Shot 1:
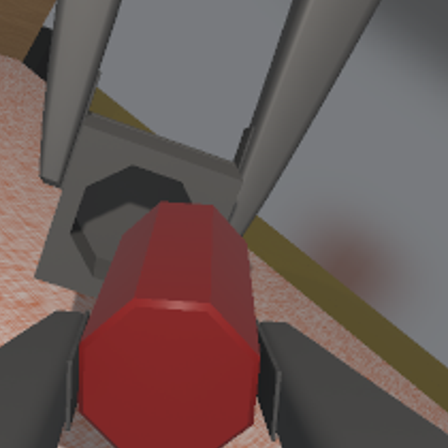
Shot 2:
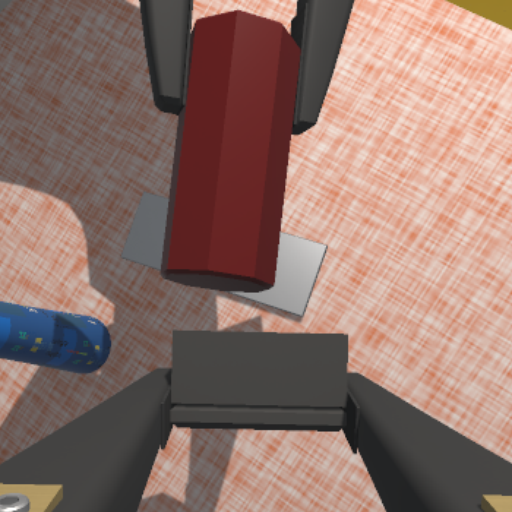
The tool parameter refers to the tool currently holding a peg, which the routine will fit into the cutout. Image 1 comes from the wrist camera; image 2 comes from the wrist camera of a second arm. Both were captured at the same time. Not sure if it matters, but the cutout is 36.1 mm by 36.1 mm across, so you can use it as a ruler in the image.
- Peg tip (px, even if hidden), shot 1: [183, 262]
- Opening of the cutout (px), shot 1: [136, 230]
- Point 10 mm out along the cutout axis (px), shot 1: [136, 241]
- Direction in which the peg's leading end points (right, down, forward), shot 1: [0.07, -0.32, 0.94]
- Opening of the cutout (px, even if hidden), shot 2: [258, 336]
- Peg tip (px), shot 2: [216, 283]
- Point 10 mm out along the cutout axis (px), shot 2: [258, 304]
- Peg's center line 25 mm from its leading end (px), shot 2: [225, 205]
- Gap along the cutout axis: 16.2 mm
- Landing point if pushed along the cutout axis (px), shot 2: [215, 334]
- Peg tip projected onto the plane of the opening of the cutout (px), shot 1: [180, 244]
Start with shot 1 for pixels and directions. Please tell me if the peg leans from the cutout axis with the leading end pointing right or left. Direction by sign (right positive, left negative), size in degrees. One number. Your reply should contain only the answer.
5
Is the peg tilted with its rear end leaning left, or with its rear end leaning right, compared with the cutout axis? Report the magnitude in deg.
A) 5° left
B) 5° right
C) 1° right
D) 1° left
A
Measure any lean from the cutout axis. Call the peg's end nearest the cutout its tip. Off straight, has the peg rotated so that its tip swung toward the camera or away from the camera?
Away from the camera
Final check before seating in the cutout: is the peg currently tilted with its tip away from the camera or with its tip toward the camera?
It is tilted with its tip 2° away from the camera.
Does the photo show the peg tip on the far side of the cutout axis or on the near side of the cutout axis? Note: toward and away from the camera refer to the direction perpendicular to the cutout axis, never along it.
Far side
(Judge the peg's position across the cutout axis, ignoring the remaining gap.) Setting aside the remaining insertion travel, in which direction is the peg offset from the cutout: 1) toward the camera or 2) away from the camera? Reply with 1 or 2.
2
